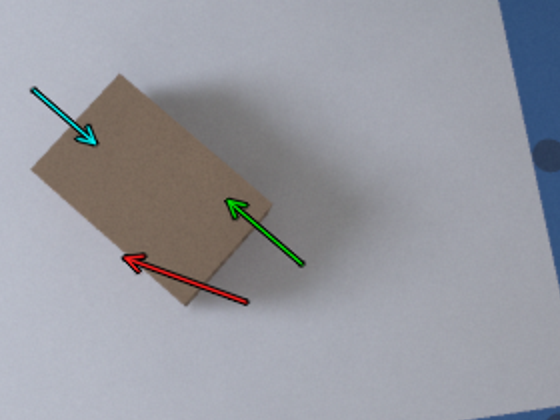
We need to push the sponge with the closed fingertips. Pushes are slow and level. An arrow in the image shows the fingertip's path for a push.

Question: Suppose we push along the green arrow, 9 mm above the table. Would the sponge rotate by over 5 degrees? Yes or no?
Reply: Yes
